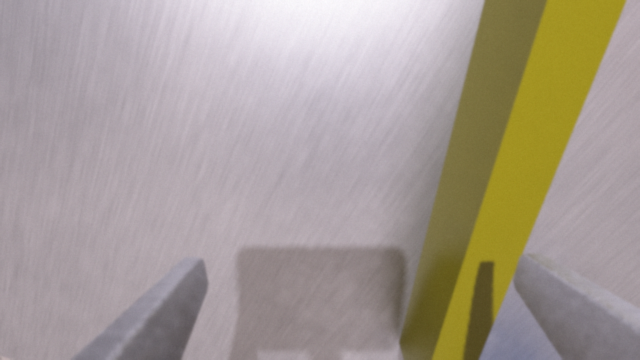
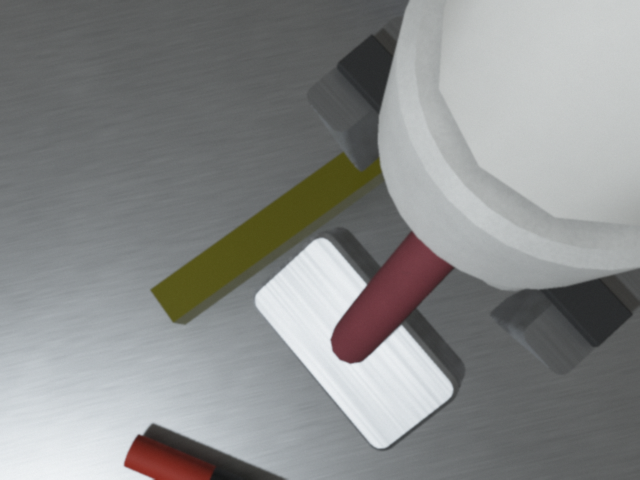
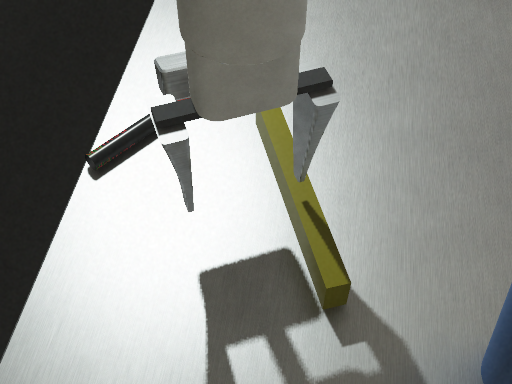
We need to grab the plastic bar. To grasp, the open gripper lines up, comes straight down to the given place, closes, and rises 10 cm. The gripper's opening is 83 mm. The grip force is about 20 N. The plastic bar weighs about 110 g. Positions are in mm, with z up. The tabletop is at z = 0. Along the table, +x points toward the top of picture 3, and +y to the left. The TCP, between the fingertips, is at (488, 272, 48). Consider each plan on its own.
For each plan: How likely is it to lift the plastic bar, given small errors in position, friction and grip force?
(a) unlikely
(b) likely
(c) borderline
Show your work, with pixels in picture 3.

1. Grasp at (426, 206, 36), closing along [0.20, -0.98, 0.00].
Open fingertips: (279, 280) and (391, 260)
Their height above the table: 36 mm
Way in: clear.
Between the pads: nothing. They close 4 mm short of it.
Answer: a

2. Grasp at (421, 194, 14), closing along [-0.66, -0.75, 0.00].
Open fingertips: (307, 259) and (398, 325)
Their height above the table: 14 mm
Way in: a finger hits the plastic bar at (311, 244).
Answer: a
